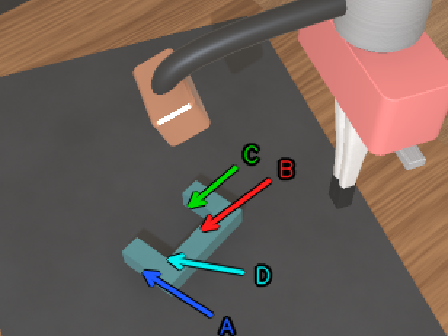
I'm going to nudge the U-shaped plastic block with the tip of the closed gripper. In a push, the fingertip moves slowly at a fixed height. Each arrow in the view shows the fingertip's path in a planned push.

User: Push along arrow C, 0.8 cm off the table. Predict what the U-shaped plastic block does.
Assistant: It slides, and turns counterclockwise by about 10° (seen from above).
